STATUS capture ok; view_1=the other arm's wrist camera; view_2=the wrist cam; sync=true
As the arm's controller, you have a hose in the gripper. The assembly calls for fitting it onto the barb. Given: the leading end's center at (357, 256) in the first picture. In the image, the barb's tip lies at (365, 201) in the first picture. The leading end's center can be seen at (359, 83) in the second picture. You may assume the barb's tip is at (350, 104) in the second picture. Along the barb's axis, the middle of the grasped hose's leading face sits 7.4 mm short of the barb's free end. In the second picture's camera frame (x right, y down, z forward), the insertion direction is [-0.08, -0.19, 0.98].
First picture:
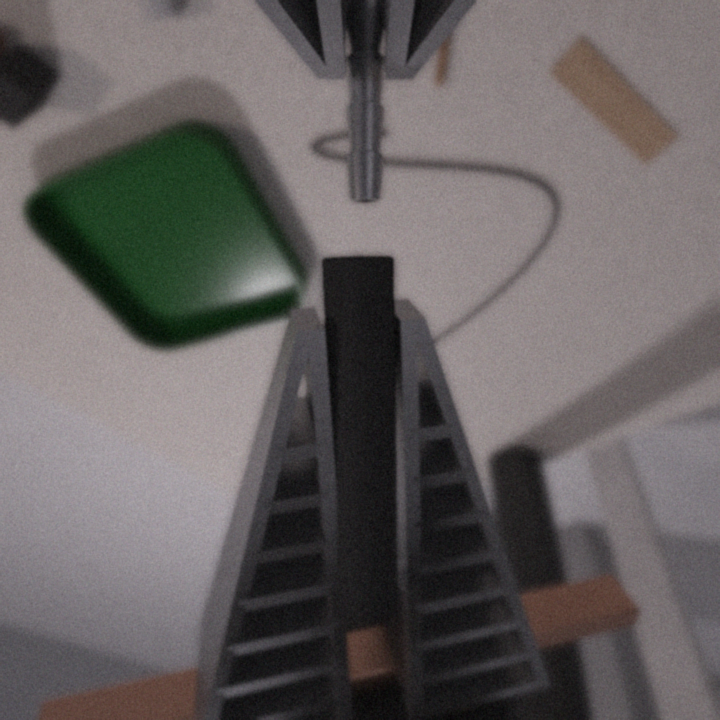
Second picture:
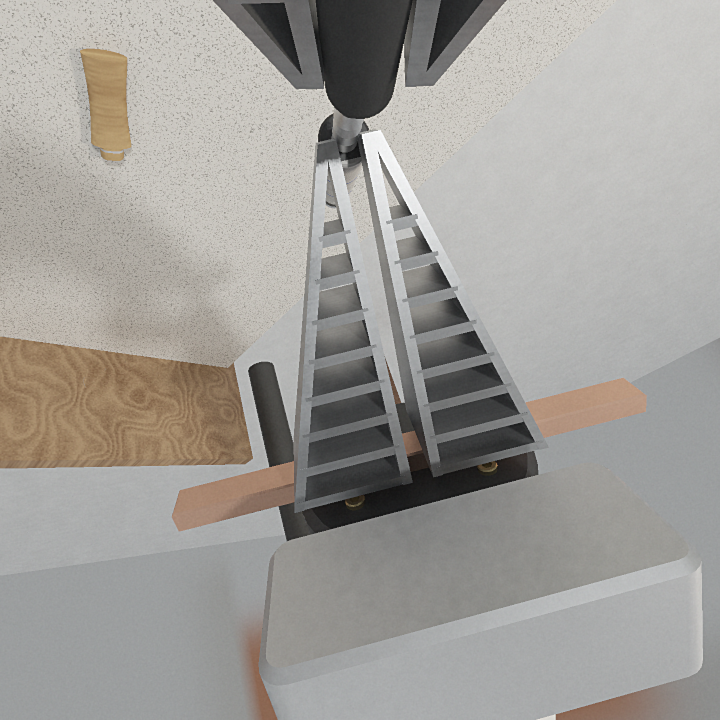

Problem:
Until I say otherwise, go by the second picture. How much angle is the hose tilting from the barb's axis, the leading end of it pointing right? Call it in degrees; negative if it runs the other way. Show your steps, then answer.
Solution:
Leading end at (359, 83)
10 mm back along its center line: (361, 49)
If it were straight, that would be at (365, 57)
The difference has a component of 5.4 px left
At about 7.93 px/mm, that's 5.4 / 7.93 = 0.7 mm
Its tail end leans asin(0.7 / 10) = 4° that way, so its leading end points right
Answer: 4
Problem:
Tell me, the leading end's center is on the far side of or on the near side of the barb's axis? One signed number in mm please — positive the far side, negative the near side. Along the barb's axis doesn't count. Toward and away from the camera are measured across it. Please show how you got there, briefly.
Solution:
The second picture: leading end at (359, 83), barb at (350, 104)
The first picture: leading end at (357, 256), barb at (365, 201)
Let g be the gap along the axis, d the offset away from the second picture's camera, and s the offset to the right in the second picture
s ≈ 0.7 mm
In the second picture it looks 2.9 mm out along the axis: 0.27 g + 0.96 d - 0.01 s = 2.9
In the first picture it looks 7.4 mm out along the axis: 0.99 g + 0.15 d - 0.07 s = 7.4
Solving: g = 7.4 mm, d = 1.0 mm
Answer: 1.0
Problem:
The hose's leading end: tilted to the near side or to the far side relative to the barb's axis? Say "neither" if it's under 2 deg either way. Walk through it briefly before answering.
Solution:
If it were straight, the hose would be seen about 18° from end-on
It's seen about 23° from end-on
Its tail end leans 23 - 18 = 5° to the far side, so its leading end points to the near side
Answer: Near side
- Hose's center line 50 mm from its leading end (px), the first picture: (366, 570)
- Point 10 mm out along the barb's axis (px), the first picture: (365, 275)
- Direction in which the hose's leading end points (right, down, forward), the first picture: [-0.02, -0.97, -0.23]
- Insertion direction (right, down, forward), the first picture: [0.00, -0.99, -0.12]
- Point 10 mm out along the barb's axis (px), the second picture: (354, 83)
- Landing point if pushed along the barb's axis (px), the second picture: (356, 99)
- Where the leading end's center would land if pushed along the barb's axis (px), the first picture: (357, 201)
